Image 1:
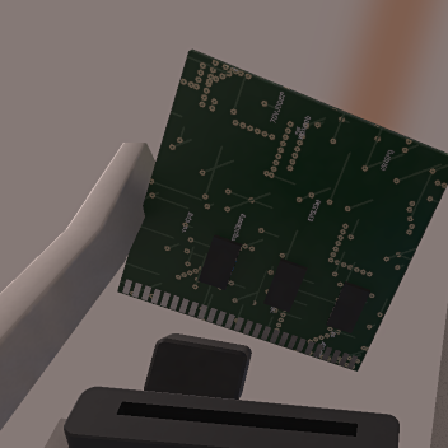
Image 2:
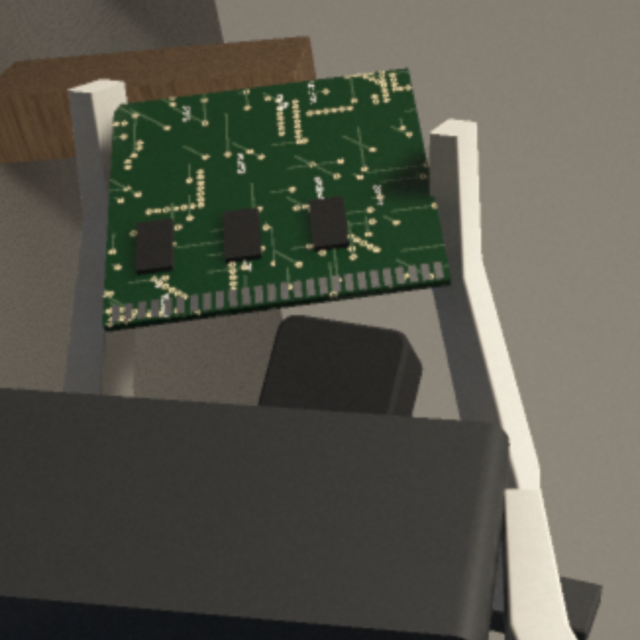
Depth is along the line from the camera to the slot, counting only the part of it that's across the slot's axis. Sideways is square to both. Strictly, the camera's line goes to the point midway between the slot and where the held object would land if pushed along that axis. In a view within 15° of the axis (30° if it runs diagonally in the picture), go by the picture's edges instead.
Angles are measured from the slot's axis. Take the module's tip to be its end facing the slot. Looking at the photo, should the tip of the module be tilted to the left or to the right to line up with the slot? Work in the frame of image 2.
To the left.
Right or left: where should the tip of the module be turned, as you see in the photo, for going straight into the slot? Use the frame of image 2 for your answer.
left
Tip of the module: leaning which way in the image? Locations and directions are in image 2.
Right
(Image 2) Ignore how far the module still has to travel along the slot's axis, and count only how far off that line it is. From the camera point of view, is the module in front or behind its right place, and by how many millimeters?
In front, 3 mm
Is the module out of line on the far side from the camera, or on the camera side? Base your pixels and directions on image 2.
On the camera side, 3 mm.
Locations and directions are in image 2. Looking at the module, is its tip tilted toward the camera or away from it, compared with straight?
away
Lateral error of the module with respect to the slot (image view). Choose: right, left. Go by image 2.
Left
